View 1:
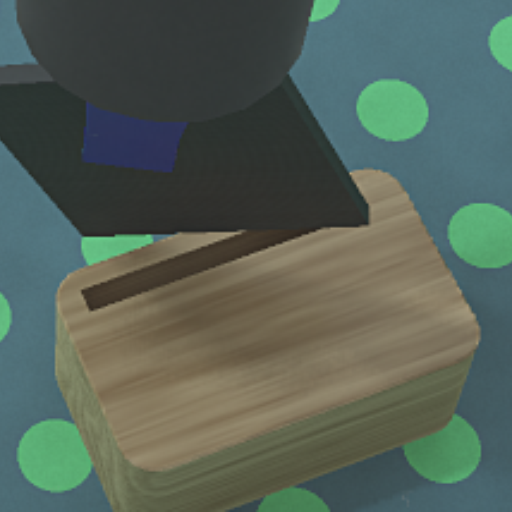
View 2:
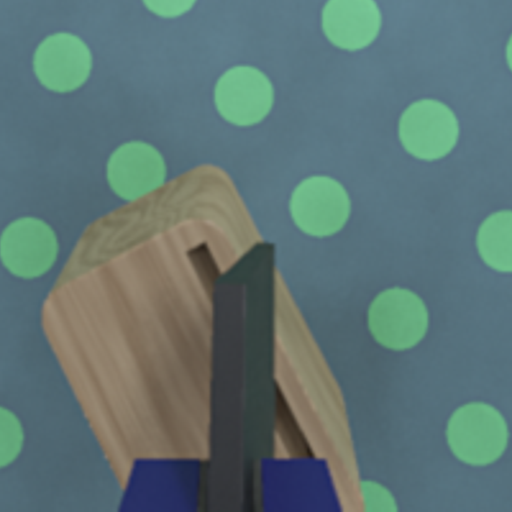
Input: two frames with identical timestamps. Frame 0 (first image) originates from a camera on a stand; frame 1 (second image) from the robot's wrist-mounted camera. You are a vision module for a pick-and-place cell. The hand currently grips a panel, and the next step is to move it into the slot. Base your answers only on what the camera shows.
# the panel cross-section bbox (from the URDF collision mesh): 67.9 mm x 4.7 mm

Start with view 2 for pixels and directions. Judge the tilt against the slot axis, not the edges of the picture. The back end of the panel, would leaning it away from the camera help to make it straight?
Yes

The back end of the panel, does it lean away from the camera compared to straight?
No

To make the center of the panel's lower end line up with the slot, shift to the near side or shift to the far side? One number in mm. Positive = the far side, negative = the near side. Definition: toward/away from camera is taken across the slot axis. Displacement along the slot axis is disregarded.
0

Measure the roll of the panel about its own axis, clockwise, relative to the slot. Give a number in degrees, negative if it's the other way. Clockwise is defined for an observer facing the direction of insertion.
+28.0

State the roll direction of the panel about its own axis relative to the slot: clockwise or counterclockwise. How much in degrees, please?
28.0° clockwise

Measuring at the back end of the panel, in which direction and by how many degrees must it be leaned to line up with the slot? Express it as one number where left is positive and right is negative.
-4.4°

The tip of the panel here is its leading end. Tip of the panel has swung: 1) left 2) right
2
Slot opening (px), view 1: [221, 252]
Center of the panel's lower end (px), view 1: [223, 222]
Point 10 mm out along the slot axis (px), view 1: [224, 233]
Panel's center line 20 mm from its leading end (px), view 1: [198, 188]
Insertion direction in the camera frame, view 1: [0.07, 0.57, 0.81]
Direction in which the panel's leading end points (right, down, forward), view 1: [0.41, 0.50, 0.76]
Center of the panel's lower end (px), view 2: [265, 403]
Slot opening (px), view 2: [259, 371]
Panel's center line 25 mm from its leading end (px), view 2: [257, 438]
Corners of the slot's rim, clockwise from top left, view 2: [184, 252], [205, 241], [335, 493], [313, 504]
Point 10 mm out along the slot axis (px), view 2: [259, 397]
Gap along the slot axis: 13 mm
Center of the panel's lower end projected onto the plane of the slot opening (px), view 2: [263, 370]
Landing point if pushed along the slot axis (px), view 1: [220, 247]

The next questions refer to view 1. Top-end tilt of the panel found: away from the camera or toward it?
The top end is tilted 6.3° toward the camera.

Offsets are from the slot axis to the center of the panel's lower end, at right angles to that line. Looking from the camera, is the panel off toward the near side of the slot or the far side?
Far side

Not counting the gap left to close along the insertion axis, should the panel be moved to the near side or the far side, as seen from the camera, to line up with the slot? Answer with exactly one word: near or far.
near

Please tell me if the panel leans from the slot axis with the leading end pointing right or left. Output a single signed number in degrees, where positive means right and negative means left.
+19.0

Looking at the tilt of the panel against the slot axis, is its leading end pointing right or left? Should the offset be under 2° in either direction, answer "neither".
Right
